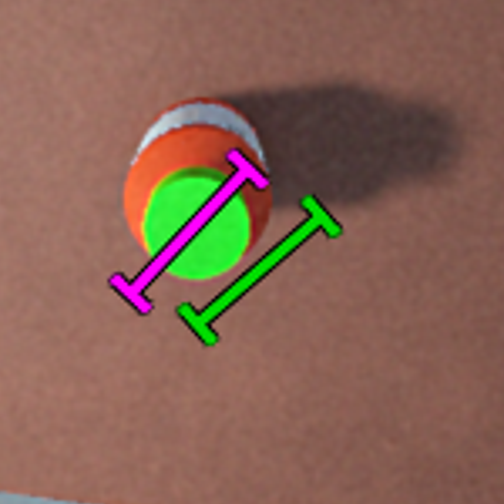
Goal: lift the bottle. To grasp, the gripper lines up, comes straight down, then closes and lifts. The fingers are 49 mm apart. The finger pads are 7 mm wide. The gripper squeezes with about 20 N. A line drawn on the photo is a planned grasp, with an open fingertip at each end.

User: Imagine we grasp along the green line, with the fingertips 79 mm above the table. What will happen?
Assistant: The fingers miss it, and close on air.
